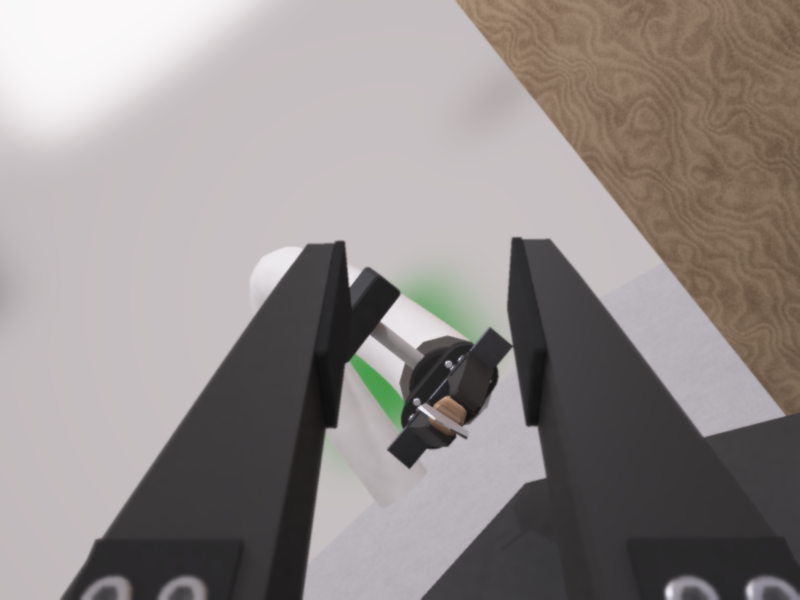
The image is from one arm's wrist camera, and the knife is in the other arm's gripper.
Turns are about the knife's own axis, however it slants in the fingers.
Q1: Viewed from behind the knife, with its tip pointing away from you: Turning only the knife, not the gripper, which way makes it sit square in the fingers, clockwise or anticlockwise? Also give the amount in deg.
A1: Anticlockwise, 8°
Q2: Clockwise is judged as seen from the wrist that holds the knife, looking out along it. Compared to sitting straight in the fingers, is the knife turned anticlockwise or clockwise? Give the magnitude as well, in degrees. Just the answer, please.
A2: Clockwise, 8°
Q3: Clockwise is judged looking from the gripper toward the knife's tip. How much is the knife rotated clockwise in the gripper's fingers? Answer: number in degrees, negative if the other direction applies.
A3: +8
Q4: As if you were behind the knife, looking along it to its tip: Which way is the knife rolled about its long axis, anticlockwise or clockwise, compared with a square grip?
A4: Clockwise
